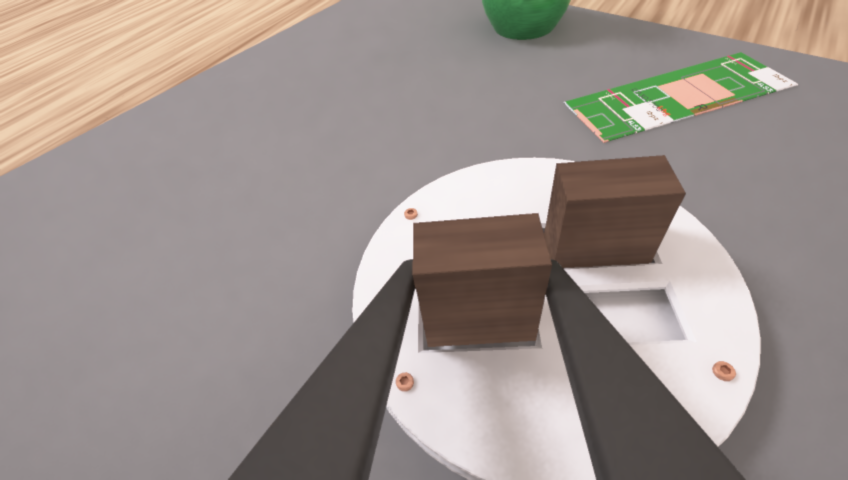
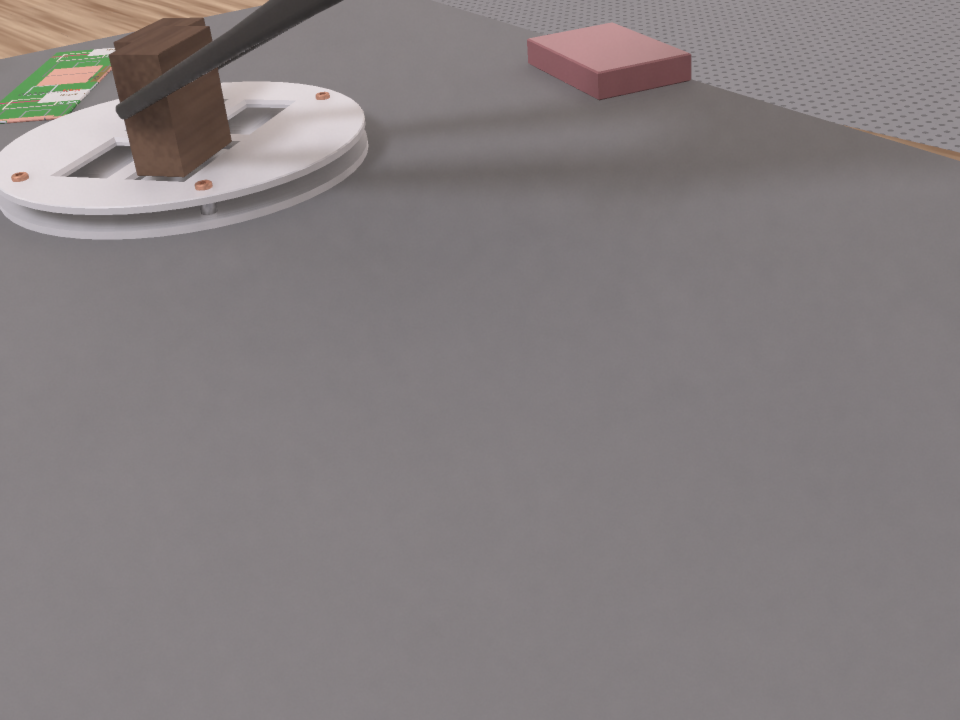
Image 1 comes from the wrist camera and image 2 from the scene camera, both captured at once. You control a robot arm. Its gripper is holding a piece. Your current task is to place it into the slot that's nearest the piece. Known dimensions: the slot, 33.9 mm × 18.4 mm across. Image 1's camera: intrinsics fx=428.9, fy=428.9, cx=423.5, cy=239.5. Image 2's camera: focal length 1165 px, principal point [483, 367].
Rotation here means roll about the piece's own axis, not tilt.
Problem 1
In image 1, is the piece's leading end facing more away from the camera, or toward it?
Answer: away

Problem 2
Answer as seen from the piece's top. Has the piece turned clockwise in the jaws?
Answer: no

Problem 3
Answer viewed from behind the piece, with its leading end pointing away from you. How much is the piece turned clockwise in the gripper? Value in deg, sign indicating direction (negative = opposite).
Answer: -5
